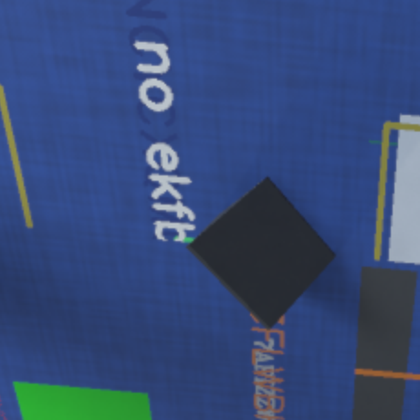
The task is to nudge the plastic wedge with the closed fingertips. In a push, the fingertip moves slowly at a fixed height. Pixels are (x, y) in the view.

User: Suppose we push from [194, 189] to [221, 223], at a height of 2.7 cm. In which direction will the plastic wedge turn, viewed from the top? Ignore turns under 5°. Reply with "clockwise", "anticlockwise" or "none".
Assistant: none
